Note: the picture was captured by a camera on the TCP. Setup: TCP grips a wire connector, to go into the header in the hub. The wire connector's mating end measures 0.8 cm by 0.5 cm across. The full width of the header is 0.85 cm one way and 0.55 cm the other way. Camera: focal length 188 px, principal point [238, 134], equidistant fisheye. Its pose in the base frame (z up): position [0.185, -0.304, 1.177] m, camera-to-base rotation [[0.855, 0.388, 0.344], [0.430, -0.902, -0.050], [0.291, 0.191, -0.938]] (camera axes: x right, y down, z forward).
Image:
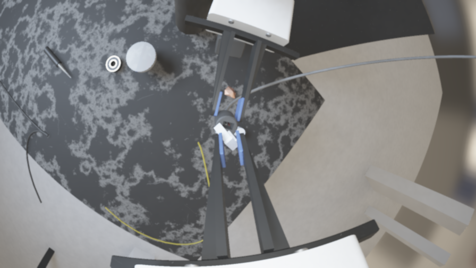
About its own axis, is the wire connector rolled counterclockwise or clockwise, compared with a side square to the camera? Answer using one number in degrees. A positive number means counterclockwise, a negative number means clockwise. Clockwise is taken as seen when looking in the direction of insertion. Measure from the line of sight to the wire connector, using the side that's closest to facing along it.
5.2
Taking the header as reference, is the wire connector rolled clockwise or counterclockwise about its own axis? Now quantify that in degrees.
Clockwise, 35.5°
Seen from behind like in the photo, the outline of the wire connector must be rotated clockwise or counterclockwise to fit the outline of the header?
counterclockwise
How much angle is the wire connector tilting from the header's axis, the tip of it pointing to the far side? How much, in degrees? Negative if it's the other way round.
-21.0
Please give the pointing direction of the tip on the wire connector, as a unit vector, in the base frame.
[-0.44, 0.27, -0.85]
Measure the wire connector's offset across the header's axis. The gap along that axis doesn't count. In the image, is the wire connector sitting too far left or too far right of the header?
Left
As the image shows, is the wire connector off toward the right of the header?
No
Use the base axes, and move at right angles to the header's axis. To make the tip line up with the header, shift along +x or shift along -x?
+x
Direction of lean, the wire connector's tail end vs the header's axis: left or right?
Right
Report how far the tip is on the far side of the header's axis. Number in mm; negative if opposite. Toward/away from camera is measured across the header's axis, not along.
-5.6
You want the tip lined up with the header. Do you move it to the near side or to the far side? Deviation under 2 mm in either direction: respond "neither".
Far side
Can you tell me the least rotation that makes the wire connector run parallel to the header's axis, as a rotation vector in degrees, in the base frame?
[-3, -26, -6]
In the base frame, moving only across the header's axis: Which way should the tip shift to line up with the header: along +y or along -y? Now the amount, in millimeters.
+y, 0.2 mm
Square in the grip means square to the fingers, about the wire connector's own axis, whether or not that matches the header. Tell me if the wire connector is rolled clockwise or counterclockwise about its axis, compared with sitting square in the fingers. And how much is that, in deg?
Counterclockwise, 26.3°
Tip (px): [219, 128]
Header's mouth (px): [227, 125]
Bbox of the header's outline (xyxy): [221, 120, 234, 130]
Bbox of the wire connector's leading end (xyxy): [213, 122, 225, 133]
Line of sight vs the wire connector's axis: 45.7°
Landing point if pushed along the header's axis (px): [217, 121]
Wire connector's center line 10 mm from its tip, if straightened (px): [220, 134]
